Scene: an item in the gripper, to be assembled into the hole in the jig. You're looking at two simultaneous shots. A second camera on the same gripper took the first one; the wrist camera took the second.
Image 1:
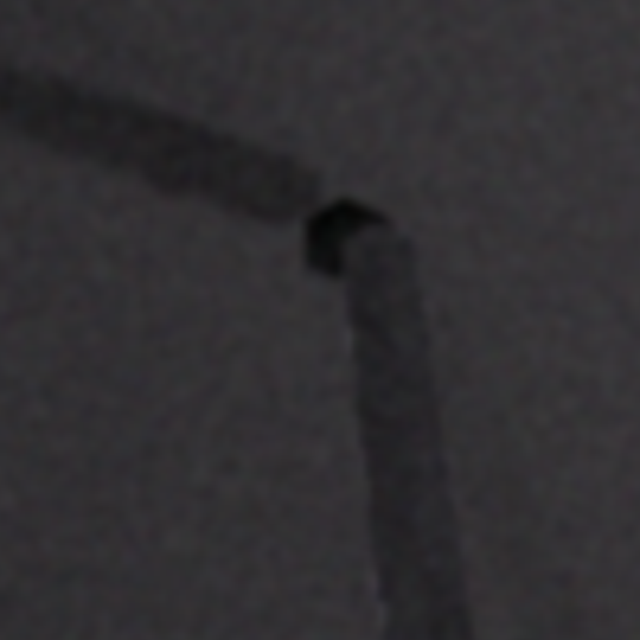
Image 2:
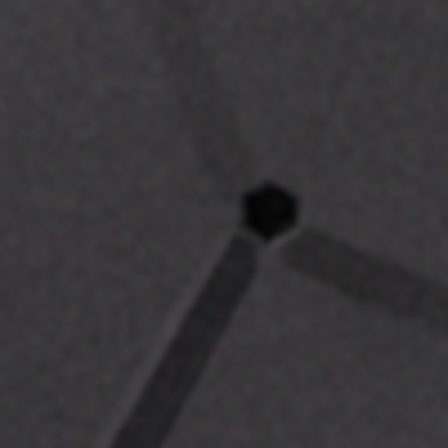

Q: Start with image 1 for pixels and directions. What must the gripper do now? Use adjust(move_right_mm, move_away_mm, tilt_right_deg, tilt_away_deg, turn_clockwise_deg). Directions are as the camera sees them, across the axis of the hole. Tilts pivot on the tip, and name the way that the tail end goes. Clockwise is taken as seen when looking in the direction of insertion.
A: adjust(-1.7, 1.6, -1, 5, 2)
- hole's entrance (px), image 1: (344, 244)
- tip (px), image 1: (377, 259)
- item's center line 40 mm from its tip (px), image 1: (417, 569)
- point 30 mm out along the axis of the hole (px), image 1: (361, 504)
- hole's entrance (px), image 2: (269, 214)
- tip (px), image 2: (235, 255)
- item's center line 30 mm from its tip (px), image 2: (143, 418)
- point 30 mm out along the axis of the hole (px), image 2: (189, 333)
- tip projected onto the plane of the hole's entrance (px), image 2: (250, 233)
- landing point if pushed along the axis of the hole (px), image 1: (373, 214)

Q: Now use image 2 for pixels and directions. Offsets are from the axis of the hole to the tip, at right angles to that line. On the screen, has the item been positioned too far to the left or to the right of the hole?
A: It has been positioned too far to the left.
